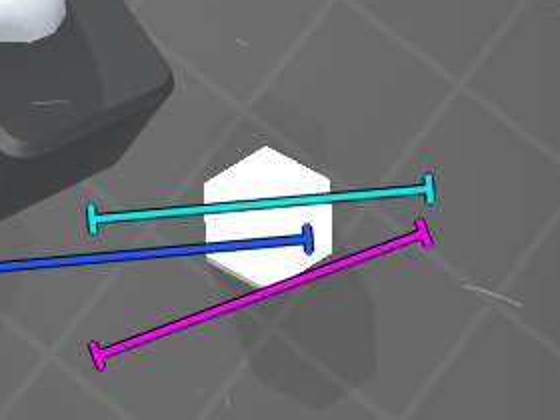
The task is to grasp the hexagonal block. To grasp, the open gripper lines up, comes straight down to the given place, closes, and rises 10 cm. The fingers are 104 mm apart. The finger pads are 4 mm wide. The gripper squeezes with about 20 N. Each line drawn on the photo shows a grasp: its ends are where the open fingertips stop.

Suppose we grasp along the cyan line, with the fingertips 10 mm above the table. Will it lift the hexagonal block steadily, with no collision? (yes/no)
yes
